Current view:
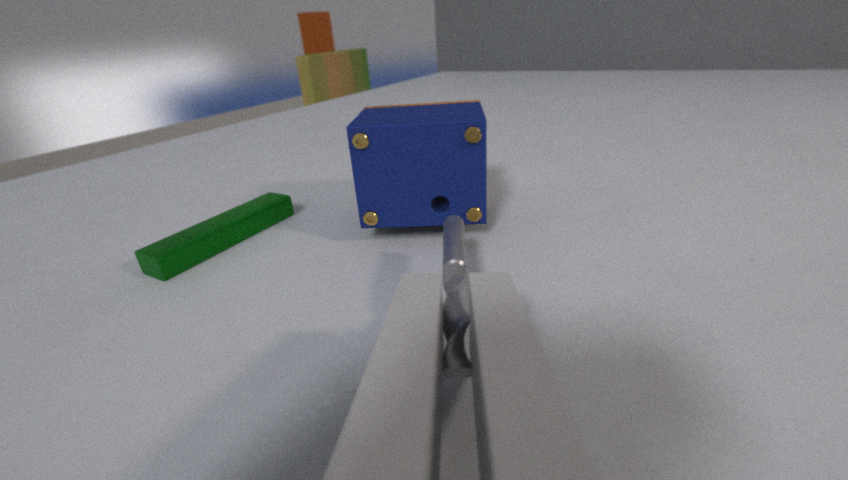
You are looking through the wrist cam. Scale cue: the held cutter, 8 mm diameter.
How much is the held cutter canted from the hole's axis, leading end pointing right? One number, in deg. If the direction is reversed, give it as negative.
0
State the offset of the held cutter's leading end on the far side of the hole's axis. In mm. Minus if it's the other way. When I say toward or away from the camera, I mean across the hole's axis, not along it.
-1.3
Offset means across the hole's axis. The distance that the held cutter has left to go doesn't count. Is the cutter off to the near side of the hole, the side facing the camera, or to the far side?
near
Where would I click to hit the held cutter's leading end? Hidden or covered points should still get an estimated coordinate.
(453, 223)
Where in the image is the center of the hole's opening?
(440, 205)
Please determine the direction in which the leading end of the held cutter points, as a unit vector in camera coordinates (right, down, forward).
[0.05, -0.46, 0.89]
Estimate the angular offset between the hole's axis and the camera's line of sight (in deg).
22
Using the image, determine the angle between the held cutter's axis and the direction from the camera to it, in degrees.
25
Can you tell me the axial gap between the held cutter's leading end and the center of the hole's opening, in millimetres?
21.8
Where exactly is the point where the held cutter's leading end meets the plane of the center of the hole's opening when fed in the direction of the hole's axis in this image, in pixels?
(453, 202)
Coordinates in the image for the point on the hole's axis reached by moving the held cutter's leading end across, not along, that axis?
(439, 226)
